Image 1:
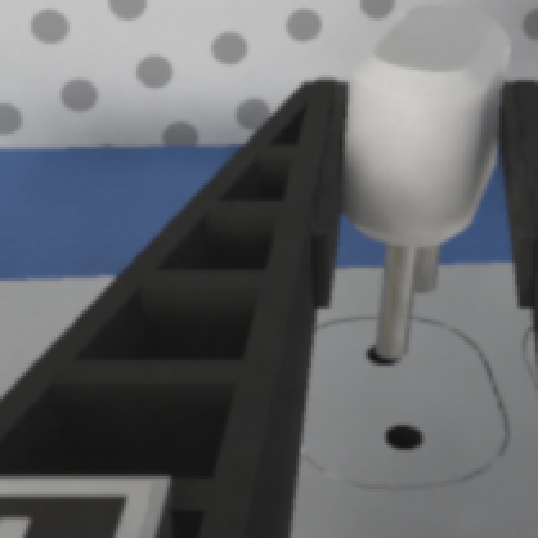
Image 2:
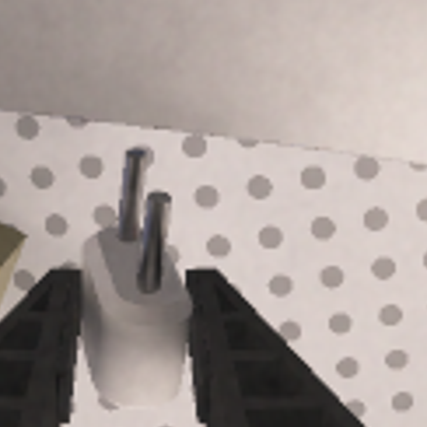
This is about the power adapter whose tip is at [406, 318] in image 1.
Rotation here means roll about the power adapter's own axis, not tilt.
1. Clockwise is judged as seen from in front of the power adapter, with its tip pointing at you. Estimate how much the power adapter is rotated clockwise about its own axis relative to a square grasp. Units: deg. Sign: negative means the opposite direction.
-12
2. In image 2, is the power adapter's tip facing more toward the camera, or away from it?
toward
